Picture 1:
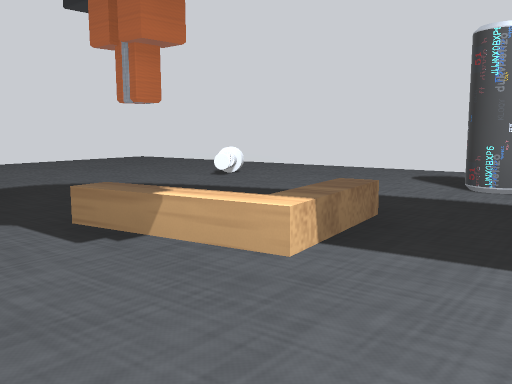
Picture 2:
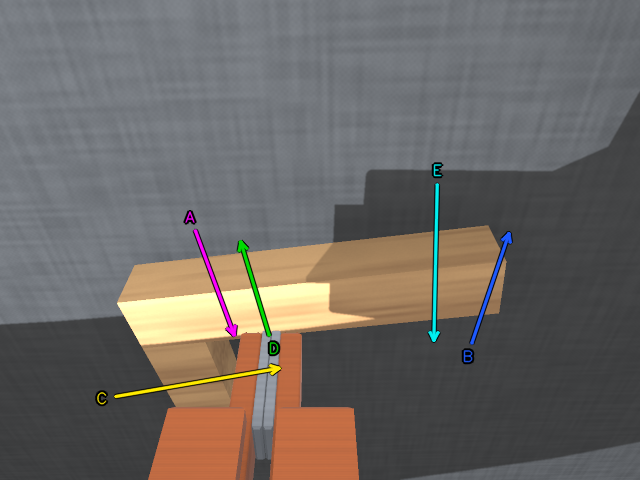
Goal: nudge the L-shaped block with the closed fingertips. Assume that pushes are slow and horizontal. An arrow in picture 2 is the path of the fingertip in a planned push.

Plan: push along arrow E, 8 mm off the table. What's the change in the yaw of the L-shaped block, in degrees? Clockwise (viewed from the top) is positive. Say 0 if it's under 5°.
33
